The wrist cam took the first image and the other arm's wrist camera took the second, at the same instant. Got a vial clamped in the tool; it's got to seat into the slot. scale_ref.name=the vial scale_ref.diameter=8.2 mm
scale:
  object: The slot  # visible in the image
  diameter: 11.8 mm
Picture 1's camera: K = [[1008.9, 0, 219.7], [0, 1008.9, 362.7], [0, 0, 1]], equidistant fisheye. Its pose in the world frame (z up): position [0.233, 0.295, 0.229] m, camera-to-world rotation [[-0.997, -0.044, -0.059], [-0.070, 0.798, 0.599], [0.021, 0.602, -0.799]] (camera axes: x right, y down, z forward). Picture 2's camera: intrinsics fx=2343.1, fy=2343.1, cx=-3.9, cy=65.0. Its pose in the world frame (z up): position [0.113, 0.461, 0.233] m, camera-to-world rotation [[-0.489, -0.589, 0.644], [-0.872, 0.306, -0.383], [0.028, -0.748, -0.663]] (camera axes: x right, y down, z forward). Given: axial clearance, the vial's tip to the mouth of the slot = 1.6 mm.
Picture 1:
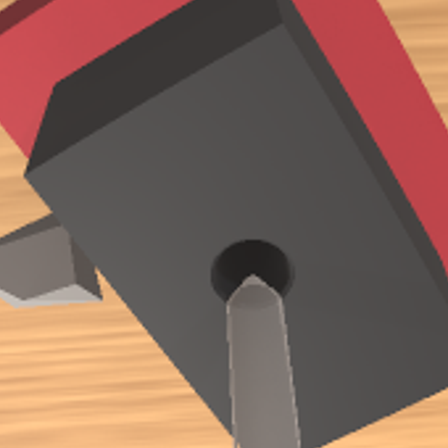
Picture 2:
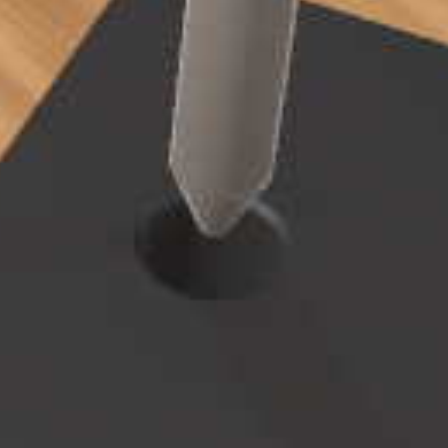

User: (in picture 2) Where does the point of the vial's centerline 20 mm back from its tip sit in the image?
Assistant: (236, 43)

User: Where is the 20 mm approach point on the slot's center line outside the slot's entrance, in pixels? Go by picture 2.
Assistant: (237, 59)

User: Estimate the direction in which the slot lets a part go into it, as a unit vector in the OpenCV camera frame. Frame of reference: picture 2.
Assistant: [-0.03, 0.75, 0.66]

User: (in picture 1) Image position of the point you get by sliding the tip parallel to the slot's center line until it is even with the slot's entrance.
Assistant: (252, 275)

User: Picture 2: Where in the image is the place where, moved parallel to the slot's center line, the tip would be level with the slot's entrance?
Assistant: (211, 243)

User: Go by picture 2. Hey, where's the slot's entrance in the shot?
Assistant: (213, 243)

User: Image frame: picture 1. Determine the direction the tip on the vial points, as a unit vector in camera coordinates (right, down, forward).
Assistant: [-0.02, -0.60, 0.80]

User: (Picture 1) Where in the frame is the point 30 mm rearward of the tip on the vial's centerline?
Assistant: (263, 405)

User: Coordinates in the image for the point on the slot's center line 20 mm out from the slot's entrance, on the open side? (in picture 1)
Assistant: (259, 351)

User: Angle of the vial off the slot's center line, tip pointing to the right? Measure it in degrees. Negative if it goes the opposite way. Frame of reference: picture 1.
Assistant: 0

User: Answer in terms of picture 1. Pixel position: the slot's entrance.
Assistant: (252, 274)

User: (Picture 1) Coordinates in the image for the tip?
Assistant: (252, 281)

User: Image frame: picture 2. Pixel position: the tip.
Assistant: (213, 229)

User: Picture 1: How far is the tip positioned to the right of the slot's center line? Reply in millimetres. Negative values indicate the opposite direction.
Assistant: 0
